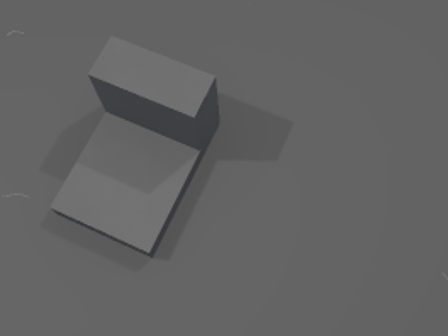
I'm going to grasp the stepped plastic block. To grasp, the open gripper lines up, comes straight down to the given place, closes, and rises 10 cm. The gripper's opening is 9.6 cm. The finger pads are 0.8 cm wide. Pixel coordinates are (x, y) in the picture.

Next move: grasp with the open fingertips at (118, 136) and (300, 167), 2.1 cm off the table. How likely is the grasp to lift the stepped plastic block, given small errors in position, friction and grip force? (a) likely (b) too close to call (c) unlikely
c
